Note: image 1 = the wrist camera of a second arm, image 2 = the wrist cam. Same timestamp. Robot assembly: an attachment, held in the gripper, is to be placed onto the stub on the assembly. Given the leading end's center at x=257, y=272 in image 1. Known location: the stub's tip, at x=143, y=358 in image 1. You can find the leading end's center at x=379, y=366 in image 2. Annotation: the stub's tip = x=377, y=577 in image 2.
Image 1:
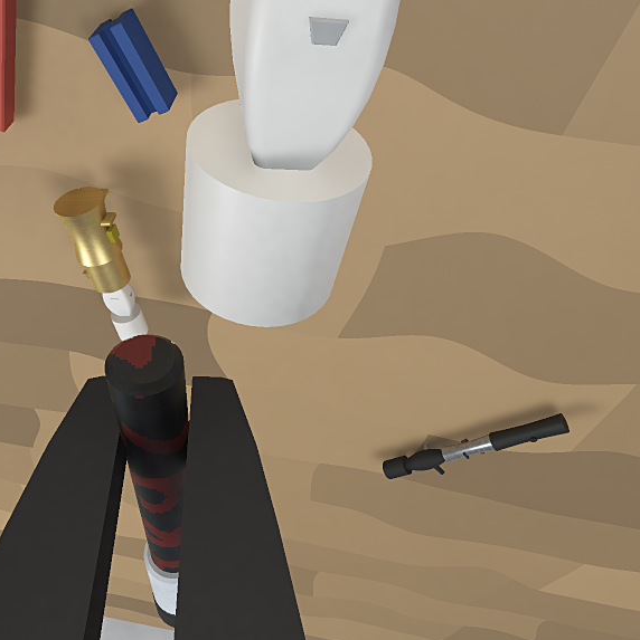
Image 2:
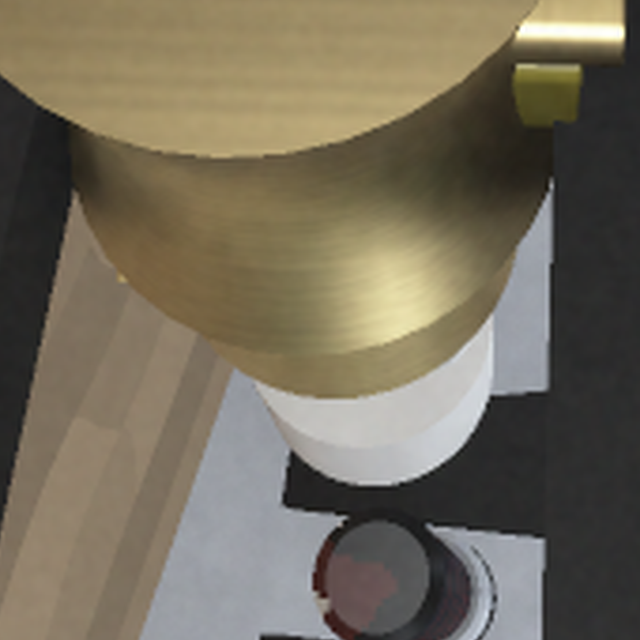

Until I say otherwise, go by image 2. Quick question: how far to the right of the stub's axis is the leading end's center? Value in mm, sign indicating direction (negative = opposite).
0
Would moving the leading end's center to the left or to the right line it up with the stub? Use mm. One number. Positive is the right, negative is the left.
0
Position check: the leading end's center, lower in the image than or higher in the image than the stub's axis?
higher
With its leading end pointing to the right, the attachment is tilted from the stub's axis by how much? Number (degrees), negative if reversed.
-1
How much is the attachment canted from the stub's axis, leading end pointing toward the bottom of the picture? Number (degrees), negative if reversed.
5
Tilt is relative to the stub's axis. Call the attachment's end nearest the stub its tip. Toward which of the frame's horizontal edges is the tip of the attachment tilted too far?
Toward the bottom edge
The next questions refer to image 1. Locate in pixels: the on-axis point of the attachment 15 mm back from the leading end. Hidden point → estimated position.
x=287, y=103
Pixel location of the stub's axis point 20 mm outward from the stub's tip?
x=114, y=182
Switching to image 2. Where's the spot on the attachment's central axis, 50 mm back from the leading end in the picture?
x=305, y=48
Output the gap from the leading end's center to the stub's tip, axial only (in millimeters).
11 mm
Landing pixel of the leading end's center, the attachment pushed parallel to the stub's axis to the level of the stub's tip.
x=393, y=388
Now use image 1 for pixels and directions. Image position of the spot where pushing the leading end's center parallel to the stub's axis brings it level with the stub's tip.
x=252, y=354
